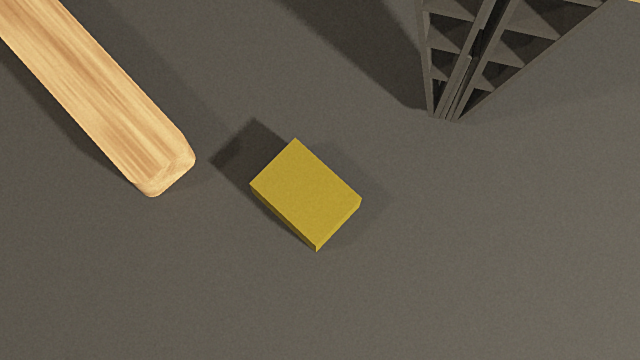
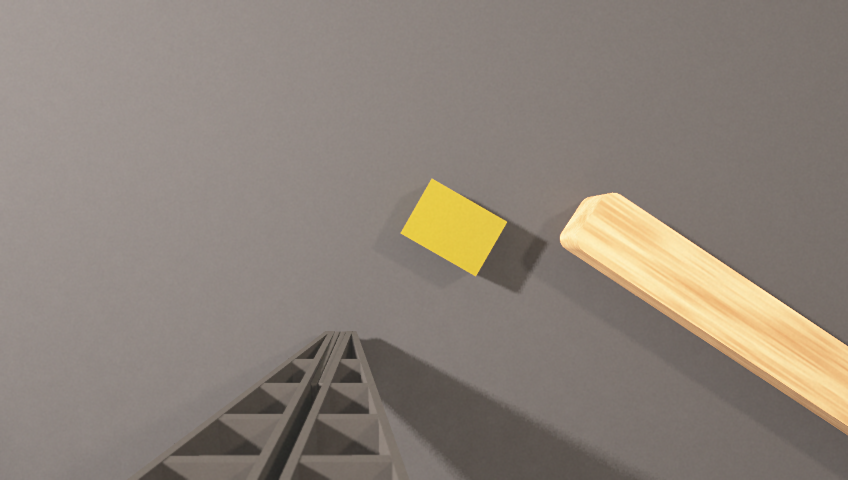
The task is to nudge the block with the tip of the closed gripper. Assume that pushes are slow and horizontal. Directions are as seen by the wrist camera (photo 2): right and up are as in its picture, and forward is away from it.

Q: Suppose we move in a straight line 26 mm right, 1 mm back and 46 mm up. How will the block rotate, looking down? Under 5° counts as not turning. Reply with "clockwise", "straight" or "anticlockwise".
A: clockwise

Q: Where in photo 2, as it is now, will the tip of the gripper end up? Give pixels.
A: [412, 218]

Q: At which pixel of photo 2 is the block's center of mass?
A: [452, 227]

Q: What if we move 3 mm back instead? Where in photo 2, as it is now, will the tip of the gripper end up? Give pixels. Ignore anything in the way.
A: [340, 347]

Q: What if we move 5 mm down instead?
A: [341, 359]
